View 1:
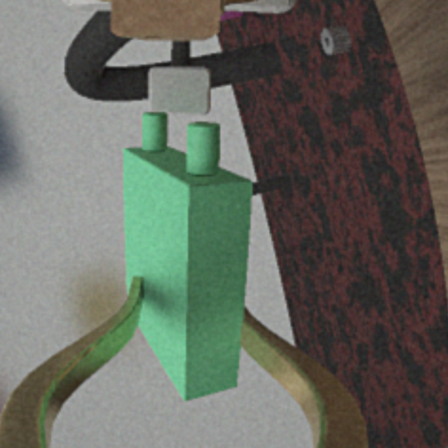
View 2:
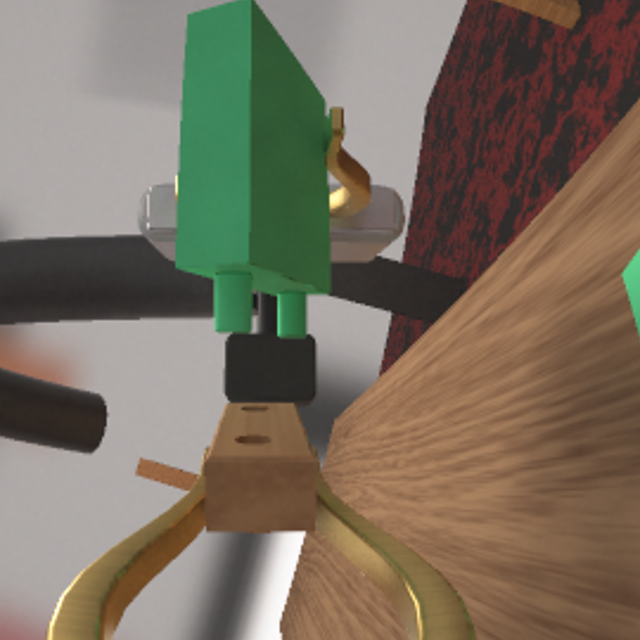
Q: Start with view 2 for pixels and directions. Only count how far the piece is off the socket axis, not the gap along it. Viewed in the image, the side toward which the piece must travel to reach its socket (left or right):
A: Left

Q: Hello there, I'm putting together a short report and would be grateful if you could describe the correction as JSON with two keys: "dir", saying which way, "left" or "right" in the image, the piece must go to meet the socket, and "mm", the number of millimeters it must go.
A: {"dir": "left", "mm": 3}

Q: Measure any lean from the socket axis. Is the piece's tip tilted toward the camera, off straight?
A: Yes.

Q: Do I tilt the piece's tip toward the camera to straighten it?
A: No.
